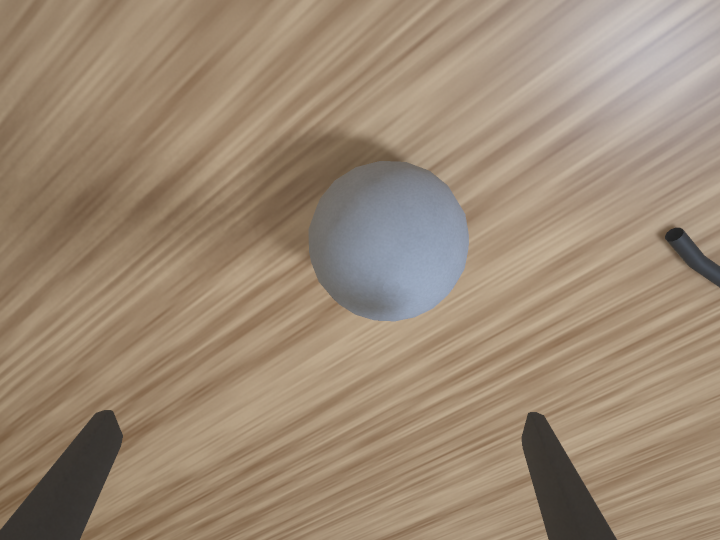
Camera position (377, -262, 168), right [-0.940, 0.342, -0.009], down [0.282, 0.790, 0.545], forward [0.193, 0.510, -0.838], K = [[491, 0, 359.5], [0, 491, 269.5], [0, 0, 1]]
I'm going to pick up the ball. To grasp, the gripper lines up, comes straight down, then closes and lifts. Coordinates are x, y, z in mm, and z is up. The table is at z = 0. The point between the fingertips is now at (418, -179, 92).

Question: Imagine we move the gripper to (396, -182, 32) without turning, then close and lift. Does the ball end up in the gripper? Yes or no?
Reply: Yes

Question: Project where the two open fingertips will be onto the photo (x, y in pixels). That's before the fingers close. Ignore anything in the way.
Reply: (246, 251) and (538, 252)

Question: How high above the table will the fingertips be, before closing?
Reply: 32 mm

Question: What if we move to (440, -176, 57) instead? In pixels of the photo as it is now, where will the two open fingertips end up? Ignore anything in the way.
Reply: (112, 351) and (422, 353)

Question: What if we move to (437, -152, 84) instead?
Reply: (131, 475) and (465, 477)

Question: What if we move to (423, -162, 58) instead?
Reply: (183, 371) and (486, 373)

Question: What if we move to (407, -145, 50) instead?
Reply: (258, 378) and (539, 379)
